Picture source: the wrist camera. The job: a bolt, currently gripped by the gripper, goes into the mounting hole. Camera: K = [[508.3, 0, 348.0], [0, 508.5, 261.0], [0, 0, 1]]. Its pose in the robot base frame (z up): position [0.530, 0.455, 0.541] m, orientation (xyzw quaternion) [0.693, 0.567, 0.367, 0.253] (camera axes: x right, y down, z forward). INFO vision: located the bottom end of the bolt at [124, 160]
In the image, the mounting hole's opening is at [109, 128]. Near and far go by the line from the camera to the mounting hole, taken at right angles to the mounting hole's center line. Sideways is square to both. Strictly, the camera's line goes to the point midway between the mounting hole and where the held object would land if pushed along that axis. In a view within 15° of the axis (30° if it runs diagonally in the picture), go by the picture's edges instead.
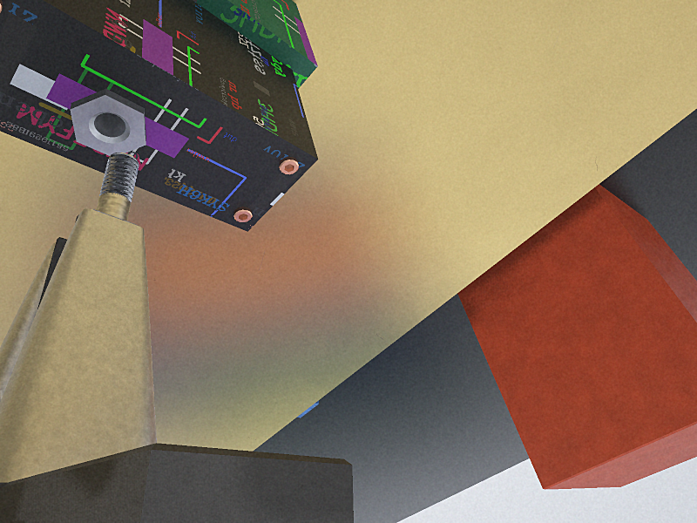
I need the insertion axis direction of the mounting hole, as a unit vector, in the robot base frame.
[0.00, 0.00, -1.00]

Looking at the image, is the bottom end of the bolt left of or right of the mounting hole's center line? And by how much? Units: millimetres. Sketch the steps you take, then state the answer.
Tip at [124, 160], mounting hole at [109, 128]
Gap along the axis ≈ 8.8 mm
Pushed straight in, it lands at [125, 134]
Its miss has a component of 16.7 px right
Scale that way ≈ 5.13 px/mm
Offset = 16.7 / 5.13 = 3.3 mm
Final answer: Right, 3.3 mm

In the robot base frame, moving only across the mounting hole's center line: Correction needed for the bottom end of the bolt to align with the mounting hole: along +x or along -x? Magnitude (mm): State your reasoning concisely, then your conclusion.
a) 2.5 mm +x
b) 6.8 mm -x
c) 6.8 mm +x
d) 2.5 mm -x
Move right ≈ -3.3 mm, along [0.46, 0.89, 0.00]
Move farther from the camera ≈ -1.1 mm, along [0.89, -0.46, 0.00]
x: -3.3 × 0.46 + -1.1 × 0.89 = -2.5 mm
Final answer: d

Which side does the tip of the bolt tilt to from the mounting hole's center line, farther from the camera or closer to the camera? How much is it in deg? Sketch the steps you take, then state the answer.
If it were straight, the bolt would be seen about 40° from end-on
It's seen about 54° from end-on
Its back end leans 54 - 40 = 14° farther from the camera, so its tip points closer to the camera
Final answer: Closer, 14 degrees

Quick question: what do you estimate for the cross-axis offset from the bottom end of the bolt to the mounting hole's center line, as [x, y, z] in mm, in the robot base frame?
[-2.5, -2.4, 0.0]

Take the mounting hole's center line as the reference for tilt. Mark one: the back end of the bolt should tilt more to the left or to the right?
right

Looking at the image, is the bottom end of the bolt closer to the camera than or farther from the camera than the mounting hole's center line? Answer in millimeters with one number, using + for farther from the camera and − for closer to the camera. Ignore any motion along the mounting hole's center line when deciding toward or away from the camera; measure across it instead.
1.1

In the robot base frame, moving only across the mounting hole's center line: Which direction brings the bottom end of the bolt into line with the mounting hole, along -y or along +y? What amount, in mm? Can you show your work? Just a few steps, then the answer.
Move right ≈ -3.3 mm, along [0.46, 0.89, 0.00]
Move farther from the camera ≈ -1.1 mm, along [0.89, -0.46, 0.00]
y: -3.3 × 0.89 + -1.1 × -0.46 = -2.4 mm
Final answer: -y, 2.4 mm

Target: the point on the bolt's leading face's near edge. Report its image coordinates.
[124, 152]

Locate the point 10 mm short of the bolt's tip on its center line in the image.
[115, 200]

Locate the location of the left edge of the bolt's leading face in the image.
[108, 157]

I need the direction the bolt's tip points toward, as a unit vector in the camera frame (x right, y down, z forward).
[-0.02, -0.89, 0.46]

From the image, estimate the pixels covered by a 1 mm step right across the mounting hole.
5.2

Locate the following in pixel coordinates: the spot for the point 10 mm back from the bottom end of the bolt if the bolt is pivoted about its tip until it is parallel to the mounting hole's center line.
[121, 193]
